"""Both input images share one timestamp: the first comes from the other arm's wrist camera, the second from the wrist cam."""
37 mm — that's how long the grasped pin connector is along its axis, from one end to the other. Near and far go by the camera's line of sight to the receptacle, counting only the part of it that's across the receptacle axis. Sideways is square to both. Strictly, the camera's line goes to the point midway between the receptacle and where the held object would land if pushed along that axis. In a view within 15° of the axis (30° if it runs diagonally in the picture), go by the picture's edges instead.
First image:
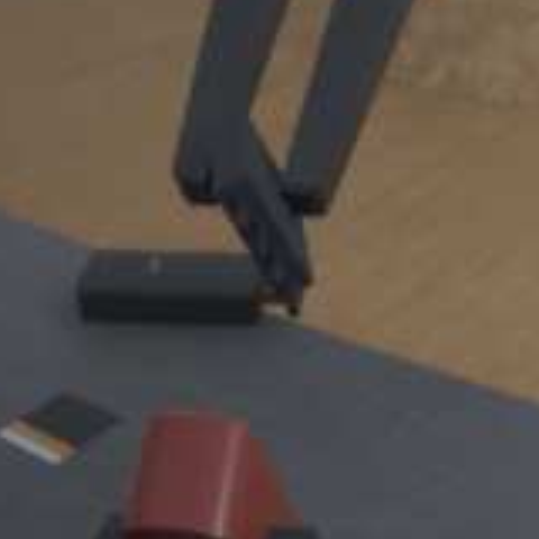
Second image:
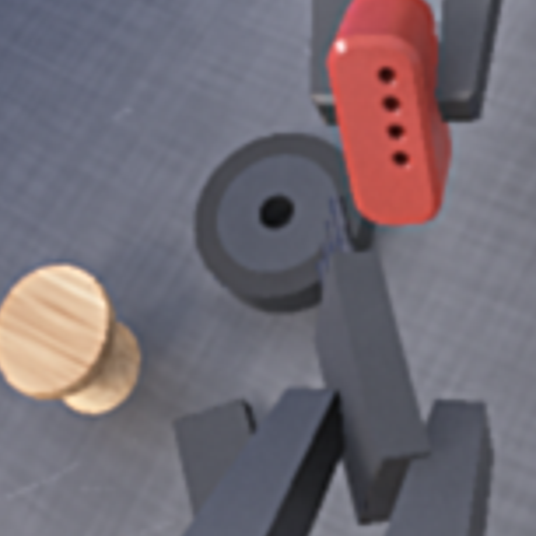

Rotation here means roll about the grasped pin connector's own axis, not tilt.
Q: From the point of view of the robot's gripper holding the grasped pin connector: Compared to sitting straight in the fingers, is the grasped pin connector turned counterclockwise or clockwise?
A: clockwise

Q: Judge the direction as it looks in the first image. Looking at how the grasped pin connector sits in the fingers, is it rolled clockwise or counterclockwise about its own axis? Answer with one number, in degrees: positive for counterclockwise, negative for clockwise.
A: 24

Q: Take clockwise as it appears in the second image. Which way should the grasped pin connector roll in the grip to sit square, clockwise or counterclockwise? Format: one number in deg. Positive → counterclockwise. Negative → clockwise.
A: 24

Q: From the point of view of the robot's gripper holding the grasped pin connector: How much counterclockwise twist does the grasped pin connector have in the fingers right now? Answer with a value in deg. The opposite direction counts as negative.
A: -24
